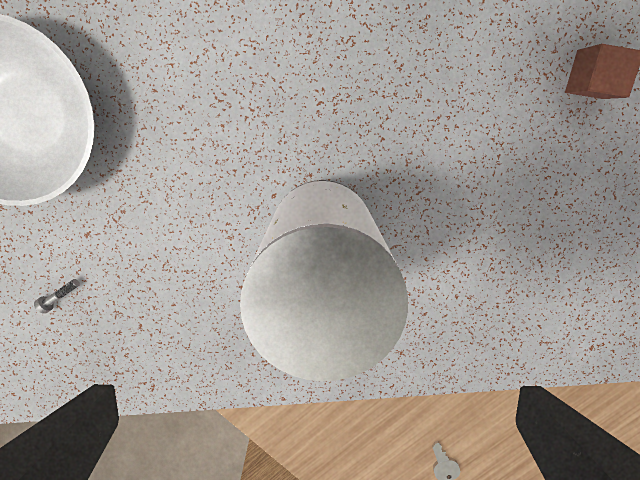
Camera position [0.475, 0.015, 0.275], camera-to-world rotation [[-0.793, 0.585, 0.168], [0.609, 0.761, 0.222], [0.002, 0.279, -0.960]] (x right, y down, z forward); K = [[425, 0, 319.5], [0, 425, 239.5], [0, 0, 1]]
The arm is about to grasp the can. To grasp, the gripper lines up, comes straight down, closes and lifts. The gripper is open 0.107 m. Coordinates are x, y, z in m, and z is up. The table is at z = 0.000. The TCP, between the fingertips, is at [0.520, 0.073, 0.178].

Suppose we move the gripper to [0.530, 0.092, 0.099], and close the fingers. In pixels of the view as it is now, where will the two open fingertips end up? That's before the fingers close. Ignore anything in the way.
[210, 331] and [443, 332]

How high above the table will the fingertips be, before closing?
0.099 m

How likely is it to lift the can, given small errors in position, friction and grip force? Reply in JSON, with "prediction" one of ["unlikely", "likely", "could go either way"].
{"prediction": "could go either way"}

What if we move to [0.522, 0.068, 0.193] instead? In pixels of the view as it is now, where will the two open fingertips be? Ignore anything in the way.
[64, 435] and [530, 436]
